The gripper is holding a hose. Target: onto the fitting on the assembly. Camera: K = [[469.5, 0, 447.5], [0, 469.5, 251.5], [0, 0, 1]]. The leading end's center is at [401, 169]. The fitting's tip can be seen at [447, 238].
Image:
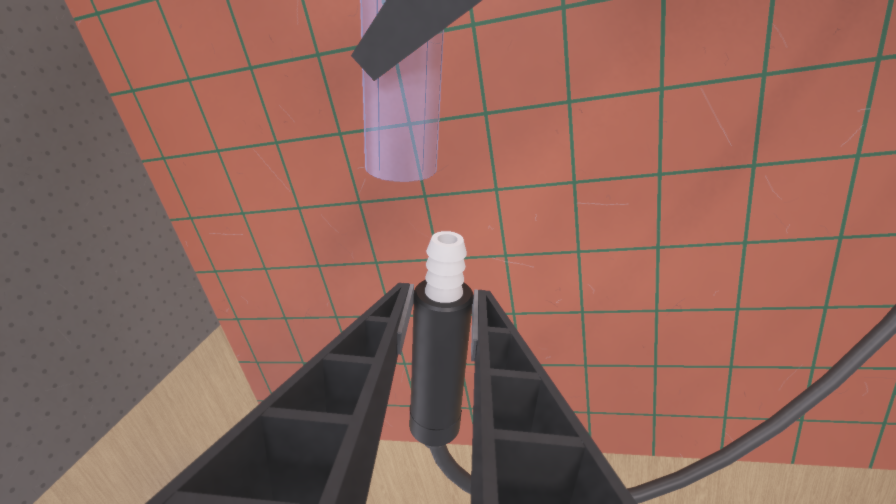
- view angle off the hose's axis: 69.2 deg
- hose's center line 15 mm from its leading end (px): [402, 93]
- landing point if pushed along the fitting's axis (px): [400, 226]
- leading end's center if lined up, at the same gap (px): [451, 179]
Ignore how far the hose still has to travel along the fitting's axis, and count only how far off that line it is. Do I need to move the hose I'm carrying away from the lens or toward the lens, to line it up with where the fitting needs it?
I need to move it toward the lens.
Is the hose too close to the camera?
No.
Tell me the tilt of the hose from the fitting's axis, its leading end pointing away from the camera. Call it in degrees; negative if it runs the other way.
0.0
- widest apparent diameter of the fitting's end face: 32 px
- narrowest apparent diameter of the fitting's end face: 15 px
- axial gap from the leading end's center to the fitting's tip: 13.2 mm
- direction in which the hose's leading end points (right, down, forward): [-0.06, 0.86, 0.51]
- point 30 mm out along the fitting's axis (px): [457, 91]
